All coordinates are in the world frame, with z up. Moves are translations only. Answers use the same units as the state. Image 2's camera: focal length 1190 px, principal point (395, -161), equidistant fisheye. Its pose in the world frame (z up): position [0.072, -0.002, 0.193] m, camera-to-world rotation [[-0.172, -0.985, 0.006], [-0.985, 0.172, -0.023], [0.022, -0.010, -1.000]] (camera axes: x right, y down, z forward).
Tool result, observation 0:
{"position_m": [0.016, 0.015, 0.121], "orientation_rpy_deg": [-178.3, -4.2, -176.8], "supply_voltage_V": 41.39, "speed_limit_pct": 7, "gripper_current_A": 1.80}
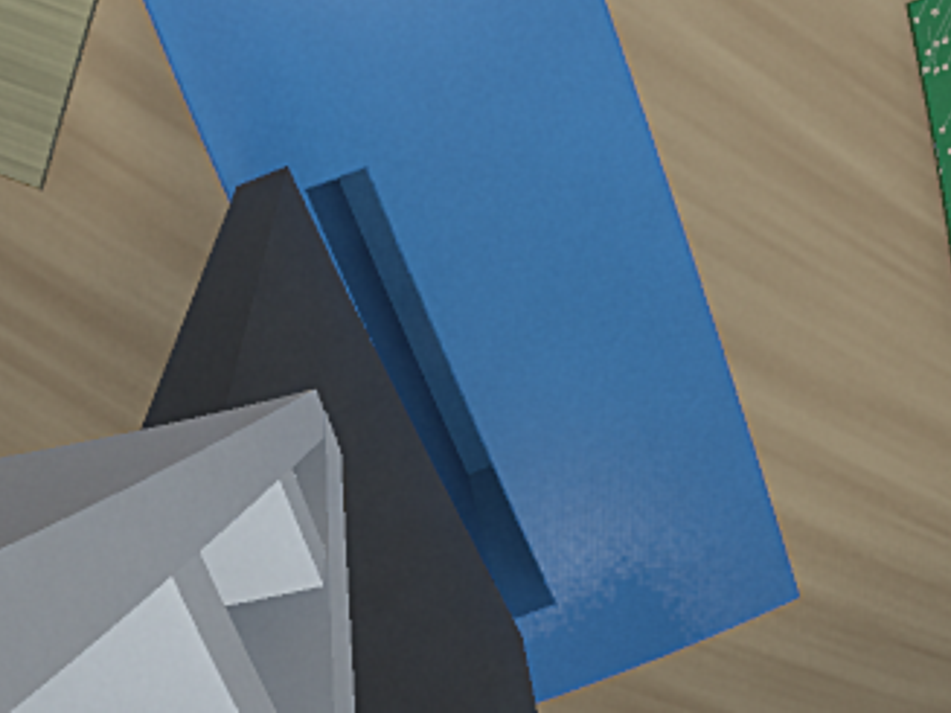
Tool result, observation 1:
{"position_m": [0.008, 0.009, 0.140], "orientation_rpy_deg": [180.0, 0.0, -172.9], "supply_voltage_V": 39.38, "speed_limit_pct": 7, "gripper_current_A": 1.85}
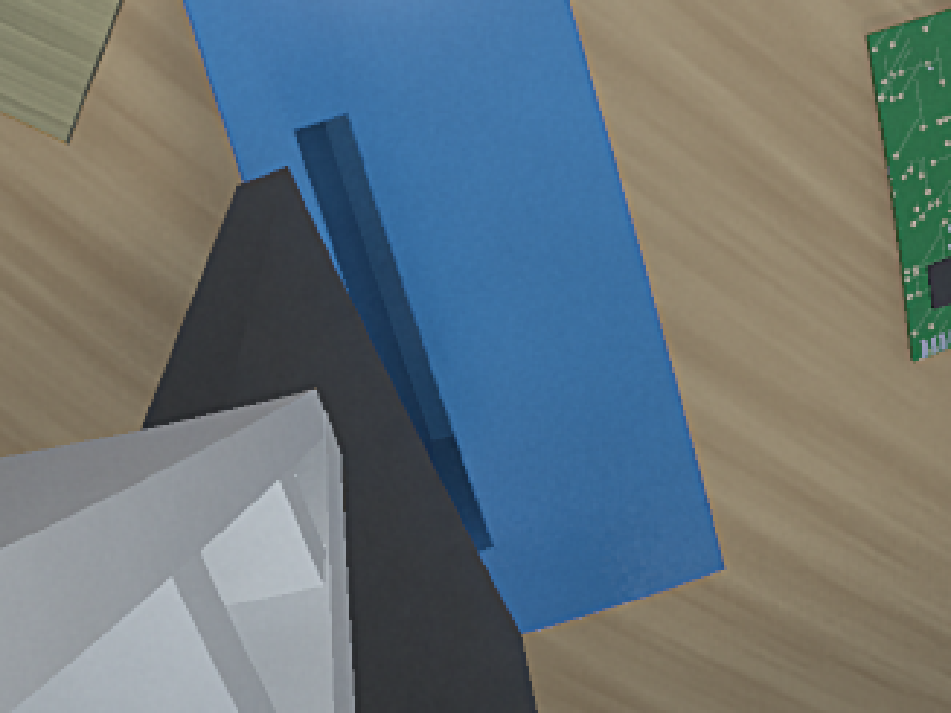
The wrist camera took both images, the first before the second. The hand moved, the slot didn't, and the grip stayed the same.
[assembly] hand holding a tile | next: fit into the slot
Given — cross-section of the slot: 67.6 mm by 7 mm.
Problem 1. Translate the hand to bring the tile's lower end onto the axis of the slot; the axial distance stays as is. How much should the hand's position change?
[-0.003, -0.001, 0.000]
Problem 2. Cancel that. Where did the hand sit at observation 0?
[0.016, 0.015, 0.121]
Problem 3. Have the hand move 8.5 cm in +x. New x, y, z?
[0.093, 0.009, 0.140]
